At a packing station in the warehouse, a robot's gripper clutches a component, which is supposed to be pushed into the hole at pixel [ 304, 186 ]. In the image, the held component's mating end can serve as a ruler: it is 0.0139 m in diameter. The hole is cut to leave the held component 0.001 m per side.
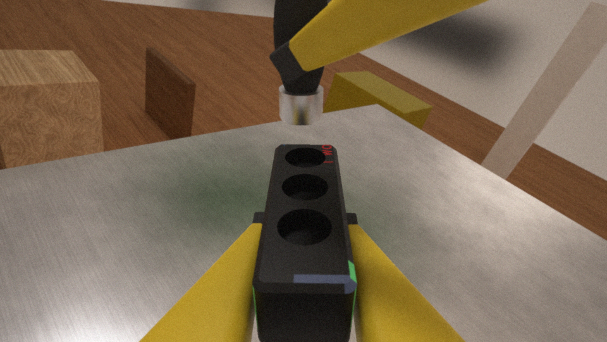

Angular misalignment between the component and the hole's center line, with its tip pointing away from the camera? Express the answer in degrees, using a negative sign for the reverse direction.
0
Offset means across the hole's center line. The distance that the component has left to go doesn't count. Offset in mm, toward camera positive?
-8 mm
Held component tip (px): (301,117)
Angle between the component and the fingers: 56°
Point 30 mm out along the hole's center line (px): (305,101)
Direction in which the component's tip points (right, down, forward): [-0.01, 0.85, 0.53]
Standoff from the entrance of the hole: 22 mm
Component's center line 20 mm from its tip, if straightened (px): (301,53)
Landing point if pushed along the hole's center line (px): (300,174)
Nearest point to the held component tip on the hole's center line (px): (305,127)
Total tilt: 0°
